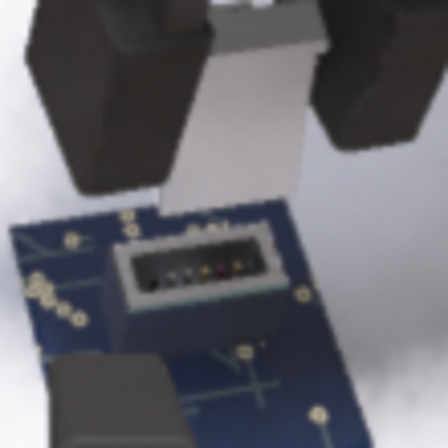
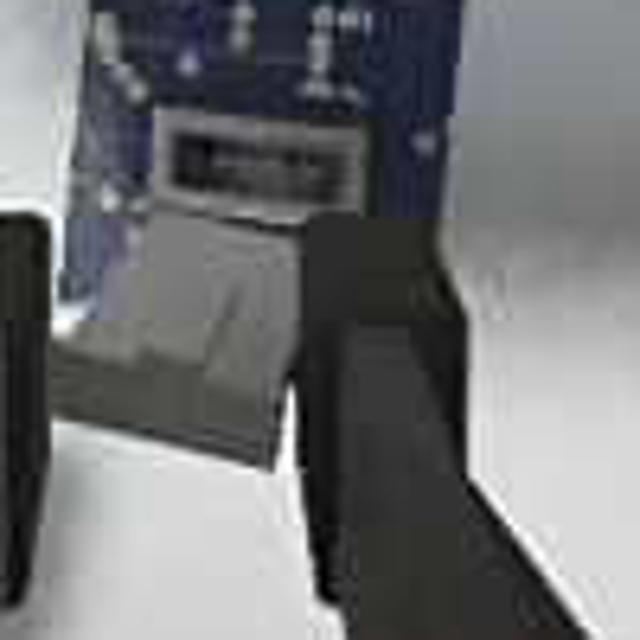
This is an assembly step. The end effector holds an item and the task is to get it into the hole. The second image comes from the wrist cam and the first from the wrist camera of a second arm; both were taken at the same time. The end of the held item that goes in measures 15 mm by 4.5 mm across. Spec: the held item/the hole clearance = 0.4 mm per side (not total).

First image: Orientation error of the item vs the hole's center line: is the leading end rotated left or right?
right
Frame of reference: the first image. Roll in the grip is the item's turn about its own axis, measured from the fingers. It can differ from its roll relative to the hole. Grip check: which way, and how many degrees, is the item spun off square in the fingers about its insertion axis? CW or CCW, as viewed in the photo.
CW 9°
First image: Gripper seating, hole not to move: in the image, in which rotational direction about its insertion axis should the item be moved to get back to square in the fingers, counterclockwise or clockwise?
Counterclockwise
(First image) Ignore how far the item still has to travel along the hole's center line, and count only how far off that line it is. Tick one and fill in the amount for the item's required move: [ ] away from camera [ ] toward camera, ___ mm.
Away from camera, 2 mm
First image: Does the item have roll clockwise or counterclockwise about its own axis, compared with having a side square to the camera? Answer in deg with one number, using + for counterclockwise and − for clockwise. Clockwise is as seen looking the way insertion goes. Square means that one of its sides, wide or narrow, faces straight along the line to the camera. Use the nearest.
16
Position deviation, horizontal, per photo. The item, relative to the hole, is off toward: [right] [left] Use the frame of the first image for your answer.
Right
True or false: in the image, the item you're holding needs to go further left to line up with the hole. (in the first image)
True
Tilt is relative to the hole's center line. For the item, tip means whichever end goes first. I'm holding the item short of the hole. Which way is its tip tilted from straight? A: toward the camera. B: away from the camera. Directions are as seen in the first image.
B
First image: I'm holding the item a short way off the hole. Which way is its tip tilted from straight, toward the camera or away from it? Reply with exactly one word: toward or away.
away
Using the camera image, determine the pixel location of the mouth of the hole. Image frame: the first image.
(198, 264)
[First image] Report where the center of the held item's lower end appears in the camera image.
(223, 189)
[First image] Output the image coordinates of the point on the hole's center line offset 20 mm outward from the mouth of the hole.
(221, 165)
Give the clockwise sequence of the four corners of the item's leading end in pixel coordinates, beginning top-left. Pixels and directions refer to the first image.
(151, 181), (286, 161), (296, 197), (159, 217)
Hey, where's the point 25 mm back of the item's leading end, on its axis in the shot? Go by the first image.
(234, 57)
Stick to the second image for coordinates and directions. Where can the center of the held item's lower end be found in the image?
(239, 253)
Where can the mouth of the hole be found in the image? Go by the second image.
(256, 170)
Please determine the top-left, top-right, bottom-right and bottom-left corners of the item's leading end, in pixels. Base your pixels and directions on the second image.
(154, 206), (335, 247), (325, 301), (146, 259)
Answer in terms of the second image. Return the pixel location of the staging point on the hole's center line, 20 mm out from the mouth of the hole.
(240, 240)
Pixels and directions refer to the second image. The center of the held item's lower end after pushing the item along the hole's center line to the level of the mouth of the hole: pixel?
(254, 189)
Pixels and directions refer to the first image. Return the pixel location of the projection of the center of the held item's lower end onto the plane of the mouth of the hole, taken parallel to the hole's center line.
(203, 277)
